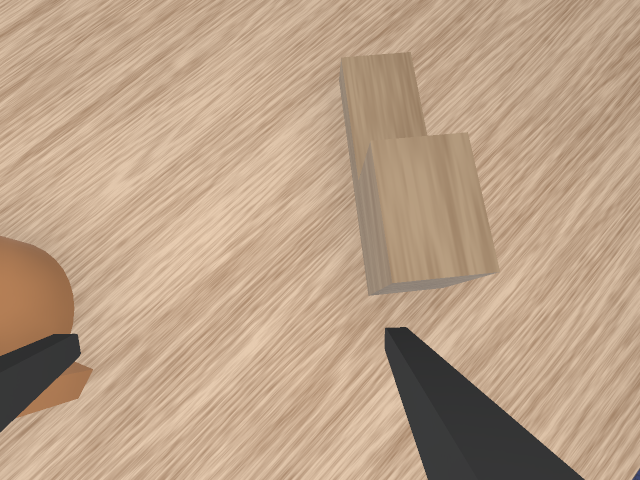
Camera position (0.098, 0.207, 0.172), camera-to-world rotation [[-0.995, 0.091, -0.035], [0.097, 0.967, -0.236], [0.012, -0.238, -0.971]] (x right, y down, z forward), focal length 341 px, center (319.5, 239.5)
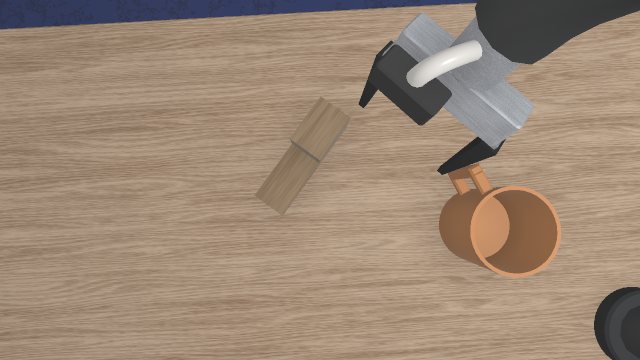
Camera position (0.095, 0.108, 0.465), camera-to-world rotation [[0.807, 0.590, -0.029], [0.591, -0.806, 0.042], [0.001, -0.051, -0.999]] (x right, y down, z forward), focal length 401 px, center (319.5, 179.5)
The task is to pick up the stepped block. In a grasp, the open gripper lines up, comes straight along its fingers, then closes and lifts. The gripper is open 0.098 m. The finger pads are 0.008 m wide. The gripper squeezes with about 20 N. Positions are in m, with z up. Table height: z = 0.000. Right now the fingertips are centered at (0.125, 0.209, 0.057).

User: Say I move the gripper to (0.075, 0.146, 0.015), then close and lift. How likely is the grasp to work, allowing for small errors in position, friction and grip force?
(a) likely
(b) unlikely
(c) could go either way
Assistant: a

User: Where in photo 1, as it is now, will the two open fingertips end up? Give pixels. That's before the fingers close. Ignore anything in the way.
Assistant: (249, 194) and (449, 191)

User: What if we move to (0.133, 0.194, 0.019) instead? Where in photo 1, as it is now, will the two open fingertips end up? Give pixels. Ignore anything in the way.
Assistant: (120, 304) and (344, 300)

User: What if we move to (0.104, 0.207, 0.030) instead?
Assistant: (178, 327) and (421, 322)

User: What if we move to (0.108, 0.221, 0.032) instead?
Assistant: (166, 365) and (419, 360)
